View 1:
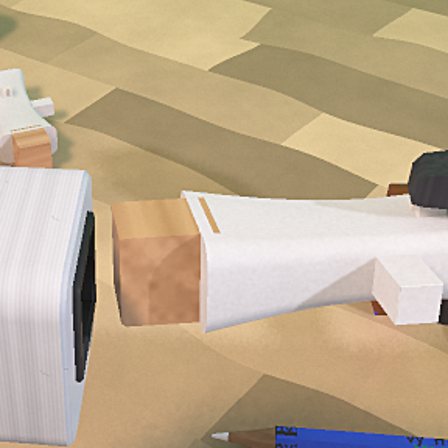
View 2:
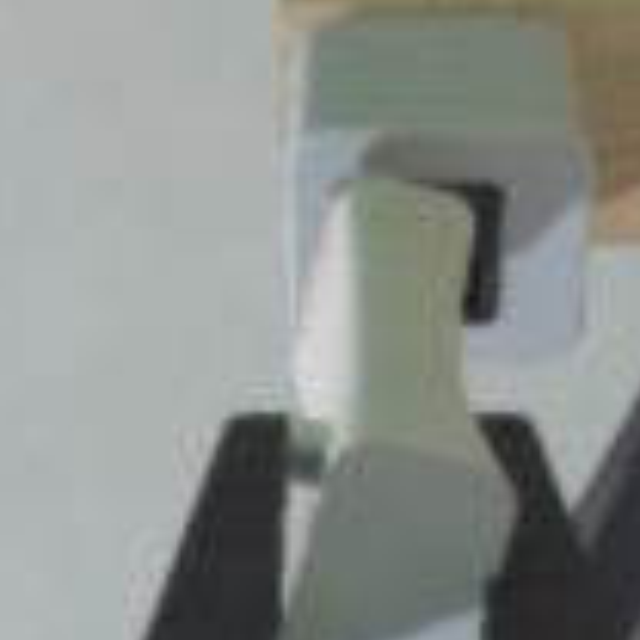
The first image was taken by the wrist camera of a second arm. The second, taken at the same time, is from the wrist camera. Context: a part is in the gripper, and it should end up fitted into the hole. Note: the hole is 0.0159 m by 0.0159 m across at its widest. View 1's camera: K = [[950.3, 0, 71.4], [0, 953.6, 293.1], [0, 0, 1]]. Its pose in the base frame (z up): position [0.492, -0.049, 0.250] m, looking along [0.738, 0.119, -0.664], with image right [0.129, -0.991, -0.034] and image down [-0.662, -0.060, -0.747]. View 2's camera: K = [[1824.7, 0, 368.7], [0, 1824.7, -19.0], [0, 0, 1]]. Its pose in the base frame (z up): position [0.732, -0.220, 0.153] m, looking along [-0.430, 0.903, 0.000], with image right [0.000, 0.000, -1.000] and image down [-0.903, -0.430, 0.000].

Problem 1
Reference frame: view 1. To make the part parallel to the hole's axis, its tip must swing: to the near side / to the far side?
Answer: Far side
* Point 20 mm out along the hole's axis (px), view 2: x=421, y=358
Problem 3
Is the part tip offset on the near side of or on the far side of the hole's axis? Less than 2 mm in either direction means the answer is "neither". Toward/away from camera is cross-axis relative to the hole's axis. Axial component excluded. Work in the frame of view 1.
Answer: neither
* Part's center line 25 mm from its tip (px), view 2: x=384, y=346
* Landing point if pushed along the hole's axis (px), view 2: x=381, y=232
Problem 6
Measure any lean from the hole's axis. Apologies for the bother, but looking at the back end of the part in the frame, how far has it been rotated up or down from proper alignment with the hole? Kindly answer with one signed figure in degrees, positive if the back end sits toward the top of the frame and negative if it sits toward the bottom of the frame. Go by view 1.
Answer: +7°
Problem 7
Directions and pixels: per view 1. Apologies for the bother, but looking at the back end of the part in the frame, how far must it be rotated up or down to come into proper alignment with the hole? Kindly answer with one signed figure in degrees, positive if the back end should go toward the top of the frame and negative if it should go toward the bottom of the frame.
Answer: -7°
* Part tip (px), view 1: x=116, y=263
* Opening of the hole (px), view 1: x=88, y=296
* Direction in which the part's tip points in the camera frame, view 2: [0.00, -0.26, 0.97]
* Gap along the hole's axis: 4 mm
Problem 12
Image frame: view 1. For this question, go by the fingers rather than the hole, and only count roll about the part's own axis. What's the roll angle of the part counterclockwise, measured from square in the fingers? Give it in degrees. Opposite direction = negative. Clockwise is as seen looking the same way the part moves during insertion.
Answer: -15
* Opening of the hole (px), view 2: x=417, y=257
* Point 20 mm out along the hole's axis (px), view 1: x=212, y=304
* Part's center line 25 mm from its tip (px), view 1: x=269, y=254
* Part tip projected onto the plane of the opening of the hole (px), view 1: x=90, y=262
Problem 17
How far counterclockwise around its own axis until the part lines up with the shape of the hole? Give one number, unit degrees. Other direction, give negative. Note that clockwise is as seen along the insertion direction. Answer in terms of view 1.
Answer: 15
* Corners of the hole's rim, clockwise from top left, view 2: x=351, y=202, x=484, y=202, x=480, y=311, x=352, y=311
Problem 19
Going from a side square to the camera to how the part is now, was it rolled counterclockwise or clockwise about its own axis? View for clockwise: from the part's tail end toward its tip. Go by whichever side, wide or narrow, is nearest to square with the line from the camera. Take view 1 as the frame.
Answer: Counterclockwise
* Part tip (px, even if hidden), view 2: x=382, y=252
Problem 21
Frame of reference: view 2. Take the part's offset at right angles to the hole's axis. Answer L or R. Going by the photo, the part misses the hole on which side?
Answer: L
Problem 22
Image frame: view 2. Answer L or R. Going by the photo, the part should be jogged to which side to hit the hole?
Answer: R
